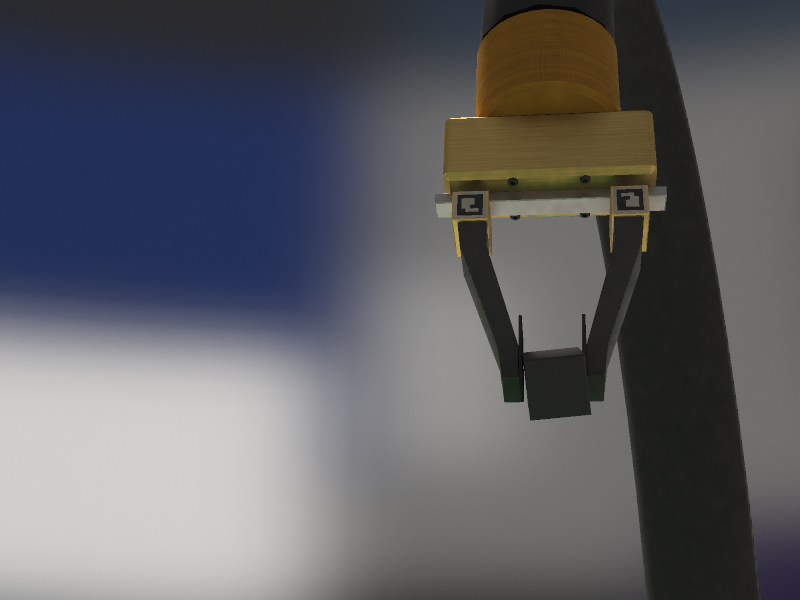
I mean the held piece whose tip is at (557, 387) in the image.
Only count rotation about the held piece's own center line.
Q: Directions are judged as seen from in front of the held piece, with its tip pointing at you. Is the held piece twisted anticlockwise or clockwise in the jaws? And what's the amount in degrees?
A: anticlockwise, 4.8 degrees
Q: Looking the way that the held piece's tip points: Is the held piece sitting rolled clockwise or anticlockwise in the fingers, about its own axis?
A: clockwise
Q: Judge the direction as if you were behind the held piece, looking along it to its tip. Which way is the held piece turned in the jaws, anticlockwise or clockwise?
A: clockwise
